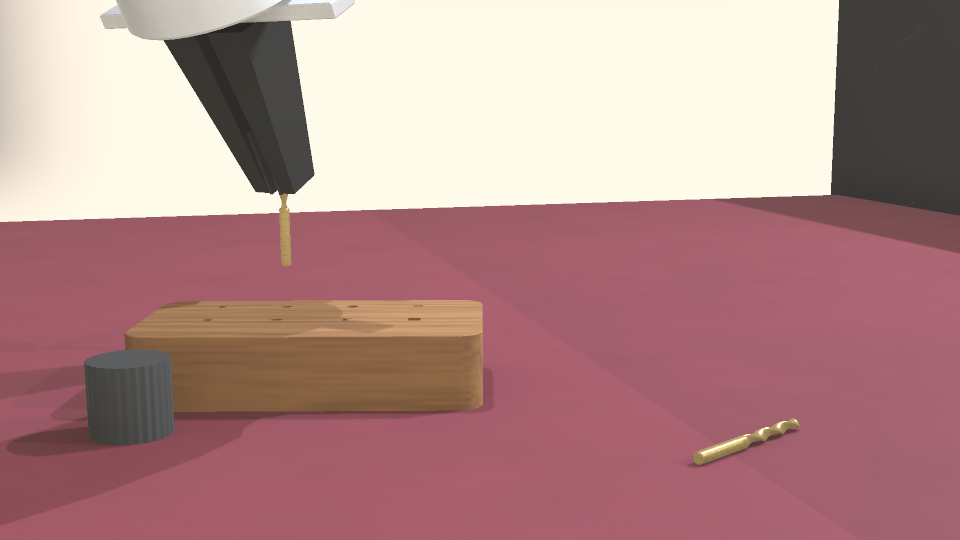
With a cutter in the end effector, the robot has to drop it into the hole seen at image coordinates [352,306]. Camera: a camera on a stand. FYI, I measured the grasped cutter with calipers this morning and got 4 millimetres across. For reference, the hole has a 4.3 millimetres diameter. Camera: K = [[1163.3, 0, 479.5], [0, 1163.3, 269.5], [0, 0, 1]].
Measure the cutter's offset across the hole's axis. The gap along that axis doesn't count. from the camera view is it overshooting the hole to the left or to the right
to the left

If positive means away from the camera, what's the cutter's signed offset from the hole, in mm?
+31.0 mm

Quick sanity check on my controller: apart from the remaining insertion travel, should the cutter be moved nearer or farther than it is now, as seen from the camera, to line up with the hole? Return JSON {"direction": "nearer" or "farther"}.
{"direction": "nearer"}
